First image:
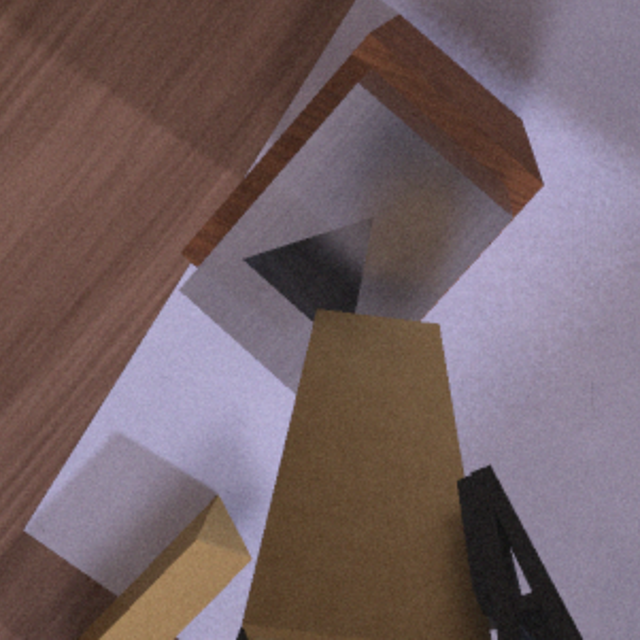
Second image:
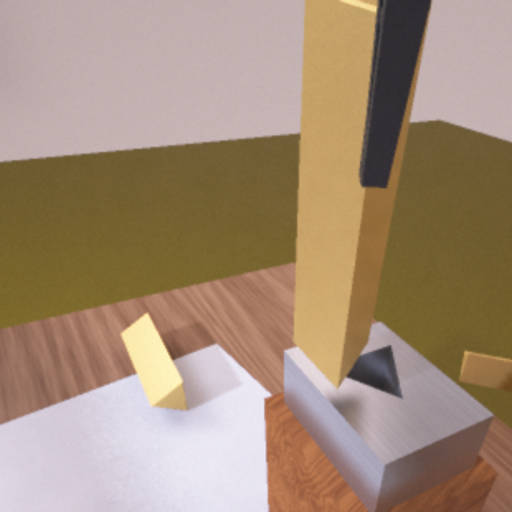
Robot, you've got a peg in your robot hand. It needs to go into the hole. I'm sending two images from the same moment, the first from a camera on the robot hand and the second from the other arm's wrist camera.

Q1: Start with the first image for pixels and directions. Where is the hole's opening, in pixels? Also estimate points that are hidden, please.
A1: (320, 276)
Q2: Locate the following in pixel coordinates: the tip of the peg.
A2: (373, 350)
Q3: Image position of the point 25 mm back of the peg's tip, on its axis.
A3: (371, 404)
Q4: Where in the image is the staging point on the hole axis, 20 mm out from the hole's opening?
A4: (303, 312)
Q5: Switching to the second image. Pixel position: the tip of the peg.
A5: (332, 358)
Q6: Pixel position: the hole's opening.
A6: (371, 369)
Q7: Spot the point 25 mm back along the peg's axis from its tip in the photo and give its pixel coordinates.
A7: (340, 296)
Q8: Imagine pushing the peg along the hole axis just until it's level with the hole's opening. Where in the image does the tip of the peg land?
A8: (330, 383)
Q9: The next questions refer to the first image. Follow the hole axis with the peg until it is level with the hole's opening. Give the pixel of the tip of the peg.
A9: (379, 328)
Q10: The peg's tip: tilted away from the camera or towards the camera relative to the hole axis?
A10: Away
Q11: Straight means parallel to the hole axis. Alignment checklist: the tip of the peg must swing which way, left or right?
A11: right
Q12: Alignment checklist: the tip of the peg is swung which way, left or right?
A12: left
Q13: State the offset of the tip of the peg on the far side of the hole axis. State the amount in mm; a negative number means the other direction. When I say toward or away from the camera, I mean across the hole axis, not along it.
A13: 6
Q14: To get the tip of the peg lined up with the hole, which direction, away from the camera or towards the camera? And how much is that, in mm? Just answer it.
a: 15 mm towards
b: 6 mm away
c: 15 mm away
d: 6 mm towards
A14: d
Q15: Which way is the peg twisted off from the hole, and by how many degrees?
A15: Clockwise, 26°
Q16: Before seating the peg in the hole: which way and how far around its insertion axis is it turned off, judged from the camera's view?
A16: clockwise 26°
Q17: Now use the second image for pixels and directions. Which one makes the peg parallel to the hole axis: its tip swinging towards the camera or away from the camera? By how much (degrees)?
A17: 6° towards
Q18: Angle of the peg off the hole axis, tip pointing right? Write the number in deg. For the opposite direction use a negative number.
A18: -2
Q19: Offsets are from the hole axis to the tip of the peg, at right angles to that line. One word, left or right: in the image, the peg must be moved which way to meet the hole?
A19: right
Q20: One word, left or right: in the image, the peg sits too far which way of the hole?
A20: left
